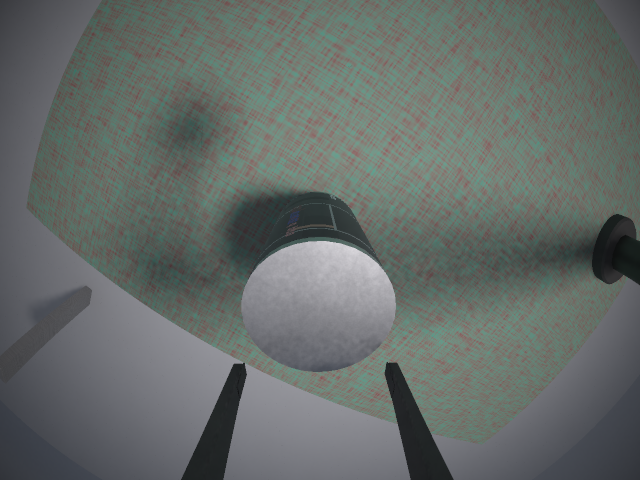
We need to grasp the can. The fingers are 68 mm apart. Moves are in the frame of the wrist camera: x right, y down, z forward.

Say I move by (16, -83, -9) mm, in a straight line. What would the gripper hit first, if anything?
The can

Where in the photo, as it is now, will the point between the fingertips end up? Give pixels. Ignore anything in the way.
(353, 191)

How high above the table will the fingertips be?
105 mm

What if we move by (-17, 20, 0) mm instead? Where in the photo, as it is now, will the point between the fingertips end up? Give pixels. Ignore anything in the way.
(282, 403)

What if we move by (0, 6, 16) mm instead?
(316, 367)

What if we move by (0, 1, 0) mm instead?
(315, 372)

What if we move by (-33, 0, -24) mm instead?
(234, 391)
